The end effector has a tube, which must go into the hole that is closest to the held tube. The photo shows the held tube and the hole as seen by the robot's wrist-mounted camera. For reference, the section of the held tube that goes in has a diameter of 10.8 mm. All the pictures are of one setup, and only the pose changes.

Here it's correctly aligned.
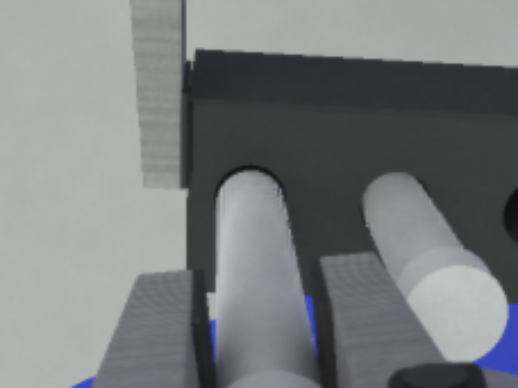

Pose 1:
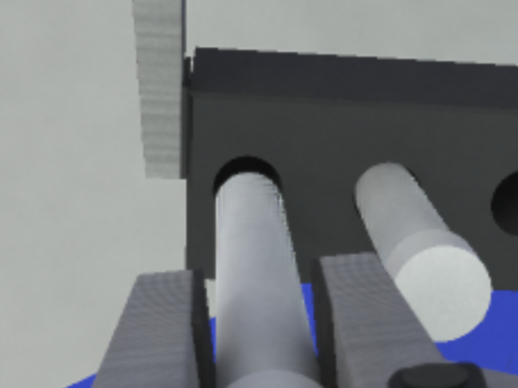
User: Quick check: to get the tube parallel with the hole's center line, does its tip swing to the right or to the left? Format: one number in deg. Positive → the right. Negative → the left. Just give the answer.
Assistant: 0
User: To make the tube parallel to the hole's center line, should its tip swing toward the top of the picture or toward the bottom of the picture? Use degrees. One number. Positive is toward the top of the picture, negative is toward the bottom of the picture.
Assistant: 0
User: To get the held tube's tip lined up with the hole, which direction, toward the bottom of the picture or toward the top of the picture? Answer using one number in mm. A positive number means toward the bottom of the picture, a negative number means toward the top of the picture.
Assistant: -0.1
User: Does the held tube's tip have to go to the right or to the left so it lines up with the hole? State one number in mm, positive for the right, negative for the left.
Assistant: 0.0
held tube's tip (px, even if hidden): [249, 204]
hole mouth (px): [247, 190]

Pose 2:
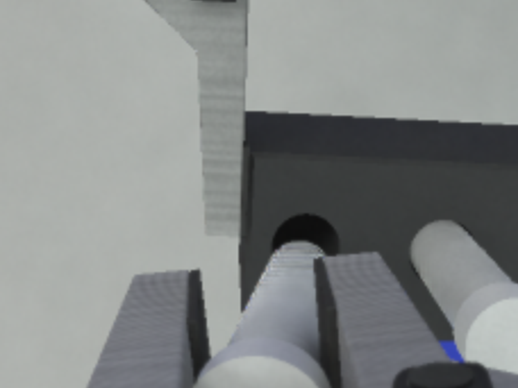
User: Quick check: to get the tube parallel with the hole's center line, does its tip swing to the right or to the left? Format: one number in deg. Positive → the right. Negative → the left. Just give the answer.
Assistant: -6
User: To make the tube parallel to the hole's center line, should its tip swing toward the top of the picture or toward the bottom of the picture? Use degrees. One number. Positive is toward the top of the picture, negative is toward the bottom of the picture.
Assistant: 6
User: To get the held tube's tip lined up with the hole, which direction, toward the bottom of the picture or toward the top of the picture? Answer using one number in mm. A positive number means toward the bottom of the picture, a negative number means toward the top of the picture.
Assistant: -2.3
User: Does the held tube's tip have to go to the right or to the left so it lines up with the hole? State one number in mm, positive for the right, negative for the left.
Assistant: 1.6
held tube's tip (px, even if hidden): [299, 273]
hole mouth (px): [305, 248]

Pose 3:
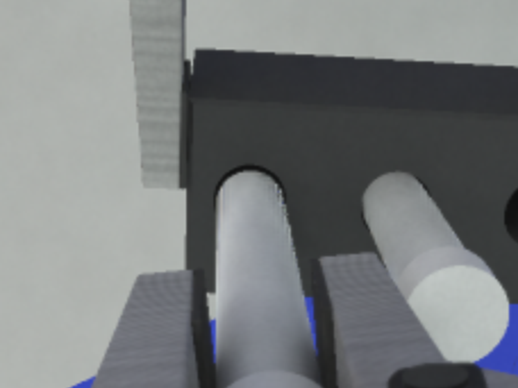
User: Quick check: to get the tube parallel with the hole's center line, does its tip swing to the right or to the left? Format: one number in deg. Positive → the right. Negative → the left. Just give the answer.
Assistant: 0
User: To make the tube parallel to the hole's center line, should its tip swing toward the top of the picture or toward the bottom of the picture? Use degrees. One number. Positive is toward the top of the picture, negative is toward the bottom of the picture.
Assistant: 0
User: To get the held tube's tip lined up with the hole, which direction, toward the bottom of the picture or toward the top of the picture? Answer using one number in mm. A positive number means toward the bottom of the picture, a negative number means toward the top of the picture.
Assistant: -0.3
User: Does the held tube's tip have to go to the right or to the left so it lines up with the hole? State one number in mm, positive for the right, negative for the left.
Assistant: 0.0
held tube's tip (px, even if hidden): [250, 203]
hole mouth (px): [250, 201]

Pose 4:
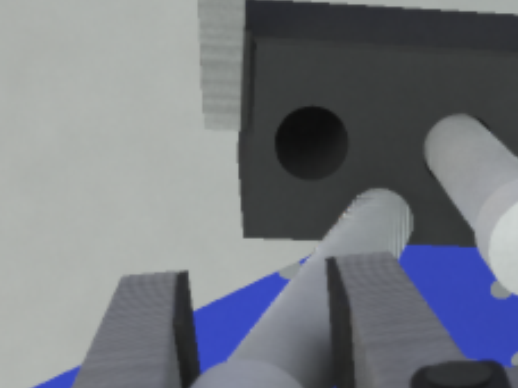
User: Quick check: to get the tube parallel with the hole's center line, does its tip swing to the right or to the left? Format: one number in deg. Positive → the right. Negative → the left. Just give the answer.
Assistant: -15
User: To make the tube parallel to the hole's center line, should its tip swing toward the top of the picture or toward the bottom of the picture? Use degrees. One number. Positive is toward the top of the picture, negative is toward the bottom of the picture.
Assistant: 3
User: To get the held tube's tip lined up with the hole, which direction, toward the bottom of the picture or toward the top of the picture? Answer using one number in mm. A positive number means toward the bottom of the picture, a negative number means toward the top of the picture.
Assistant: -11.8
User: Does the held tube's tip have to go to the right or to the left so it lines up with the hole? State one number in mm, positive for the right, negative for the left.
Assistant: -10.7
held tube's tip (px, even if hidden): [380, 221]
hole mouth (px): [311, 143]

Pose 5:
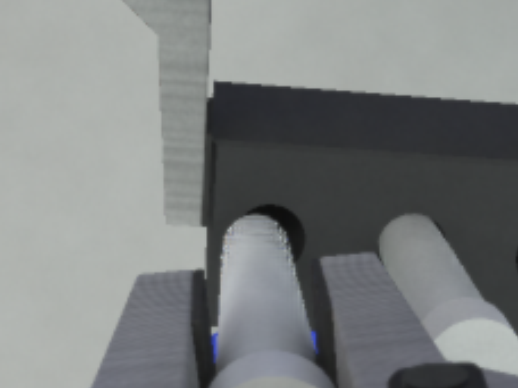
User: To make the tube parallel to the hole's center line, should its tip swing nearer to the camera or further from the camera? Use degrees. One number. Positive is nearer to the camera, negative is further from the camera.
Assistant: 6
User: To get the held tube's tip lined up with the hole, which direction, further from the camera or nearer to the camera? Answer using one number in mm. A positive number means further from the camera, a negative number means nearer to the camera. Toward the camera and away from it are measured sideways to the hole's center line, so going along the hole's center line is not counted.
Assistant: -0.3
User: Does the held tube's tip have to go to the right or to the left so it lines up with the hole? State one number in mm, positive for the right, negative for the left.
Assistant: 2.4
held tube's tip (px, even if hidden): [255, 246]
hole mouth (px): [269, 239]

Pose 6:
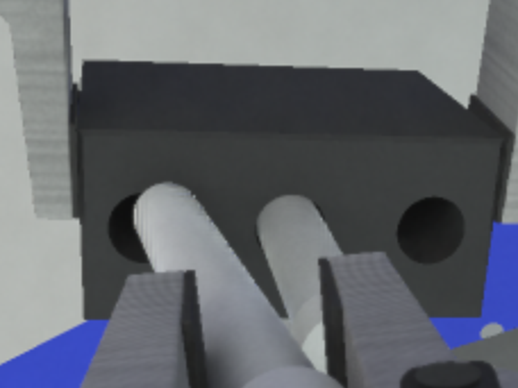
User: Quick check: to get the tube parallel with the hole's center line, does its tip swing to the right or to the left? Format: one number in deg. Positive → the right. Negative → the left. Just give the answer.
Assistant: 5
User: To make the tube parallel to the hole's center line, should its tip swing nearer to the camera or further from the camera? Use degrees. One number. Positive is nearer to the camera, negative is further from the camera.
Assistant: 3
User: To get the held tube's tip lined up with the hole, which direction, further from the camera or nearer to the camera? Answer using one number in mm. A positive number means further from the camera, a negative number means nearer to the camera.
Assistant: 2.2
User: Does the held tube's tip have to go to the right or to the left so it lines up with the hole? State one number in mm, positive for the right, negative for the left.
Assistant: -3.7
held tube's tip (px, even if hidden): [166, 215]
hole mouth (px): [144, 228]

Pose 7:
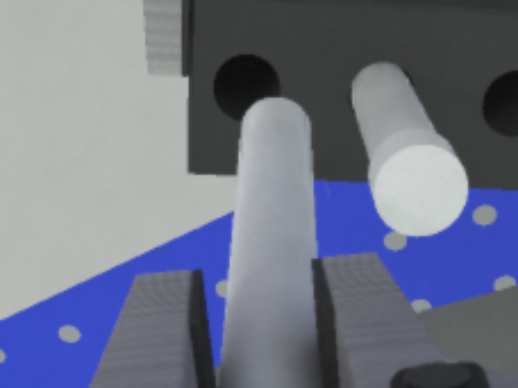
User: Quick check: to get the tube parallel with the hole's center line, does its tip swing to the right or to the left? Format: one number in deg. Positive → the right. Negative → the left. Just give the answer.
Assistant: -2
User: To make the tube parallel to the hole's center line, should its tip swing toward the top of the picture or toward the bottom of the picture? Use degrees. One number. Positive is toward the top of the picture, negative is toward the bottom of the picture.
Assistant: -5
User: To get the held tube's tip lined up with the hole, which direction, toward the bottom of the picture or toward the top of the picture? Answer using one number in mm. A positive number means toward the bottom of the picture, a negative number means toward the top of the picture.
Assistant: -0.2
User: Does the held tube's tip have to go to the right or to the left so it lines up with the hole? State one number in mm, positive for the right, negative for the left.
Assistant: -4.5
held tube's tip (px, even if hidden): [276, 128]
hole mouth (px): [246, 88]
